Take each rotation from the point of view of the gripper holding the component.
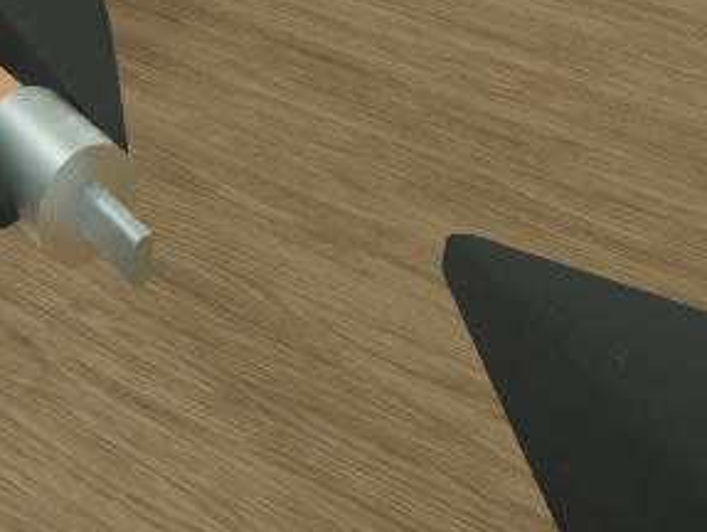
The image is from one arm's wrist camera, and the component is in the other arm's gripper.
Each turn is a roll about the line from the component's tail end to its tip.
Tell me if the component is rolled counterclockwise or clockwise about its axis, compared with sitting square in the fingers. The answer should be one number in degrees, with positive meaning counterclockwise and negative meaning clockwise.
16
